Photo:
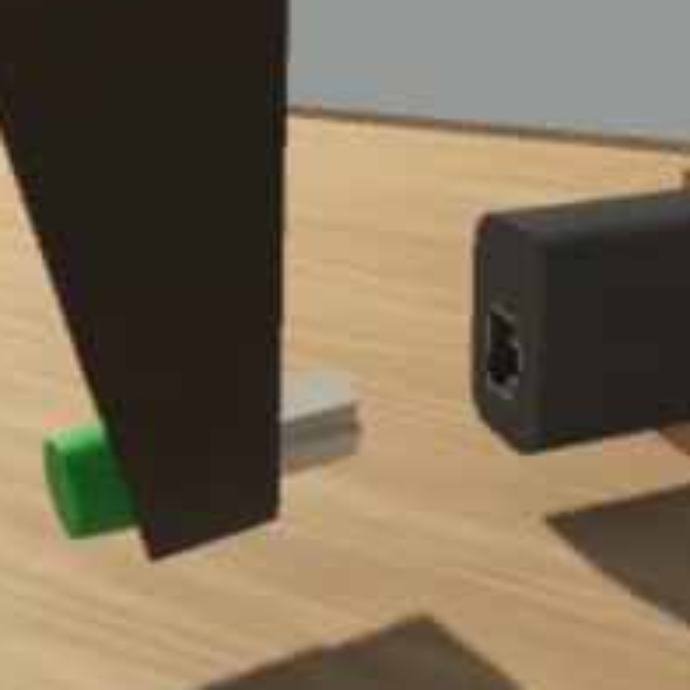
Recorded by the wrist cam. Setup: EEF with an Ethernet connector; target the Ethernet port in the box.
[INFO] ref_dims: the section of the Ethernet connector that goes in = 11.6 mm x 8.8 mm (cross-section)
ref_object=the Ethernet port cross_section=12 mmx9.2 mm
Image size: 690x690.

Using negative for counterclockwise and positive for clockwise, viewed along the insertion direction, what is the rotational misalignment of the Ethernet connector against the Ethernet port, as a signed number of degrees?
+24.0°
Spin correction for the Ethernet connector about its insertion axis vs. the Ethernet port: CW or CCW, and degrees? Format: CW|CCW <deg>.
CCW 24.0
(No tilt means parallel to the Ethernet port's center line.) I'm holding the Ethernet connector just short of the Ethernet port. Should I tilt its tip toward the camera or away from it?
Toward the camera.
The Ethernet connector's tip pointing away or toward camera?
away
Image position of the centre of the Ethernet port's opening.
[500, 352]
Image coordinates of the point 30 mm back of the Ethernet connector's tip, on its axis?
[133, 470]
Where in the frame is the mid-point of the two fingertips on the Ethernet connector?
[186, 468]
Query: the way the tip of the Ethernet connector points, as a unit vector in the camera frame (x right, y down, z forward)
[0.85, -0.27, 0.45]
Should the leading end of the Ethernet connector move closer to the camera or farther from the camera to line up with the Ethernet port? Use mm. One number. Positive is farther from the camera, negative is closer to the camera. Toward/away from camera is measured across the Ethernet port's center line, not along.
5
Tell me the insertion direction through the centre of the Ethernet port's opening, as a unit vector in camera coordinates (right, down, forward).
[0.93, -0.19, 0.31]
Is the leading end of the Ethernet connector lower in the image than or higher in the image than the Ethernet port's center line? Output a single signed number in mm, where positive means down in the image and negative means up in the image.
5
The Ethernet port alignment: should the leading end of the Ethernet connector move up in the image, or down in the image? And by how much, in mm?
up, 5 mm
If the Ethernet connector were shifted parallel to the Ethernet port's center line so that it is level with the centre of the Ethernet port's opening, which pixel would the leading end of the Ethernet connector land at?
[521, 381]
